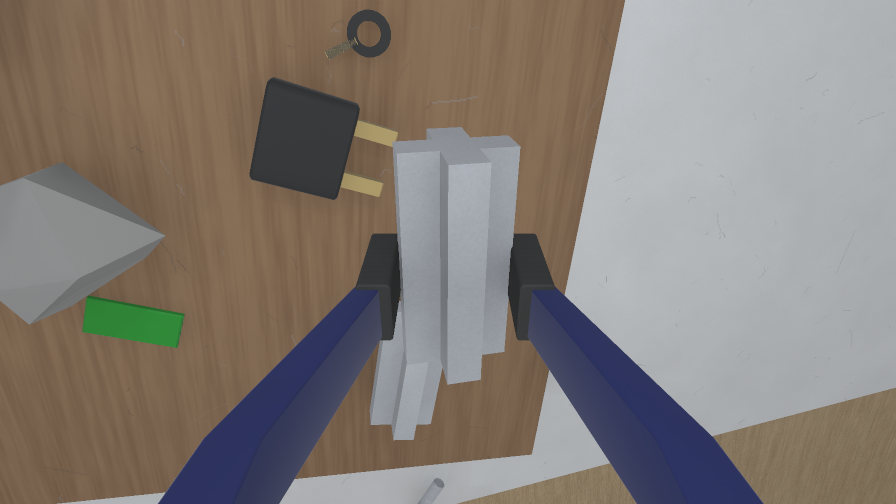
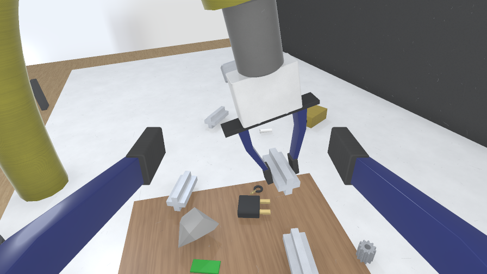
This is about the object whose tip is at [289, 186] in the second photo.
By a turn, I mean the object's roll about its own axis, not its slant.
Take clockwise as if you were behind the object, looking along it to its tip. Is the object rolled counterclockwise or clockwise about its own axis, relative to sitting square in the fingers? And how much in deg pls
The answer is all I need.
counterclockwise, 11°
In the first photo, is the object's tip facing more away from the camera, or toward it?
away
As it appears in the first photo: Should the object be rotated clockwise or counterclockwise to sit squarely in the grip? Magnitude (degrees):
clockwise, 11°
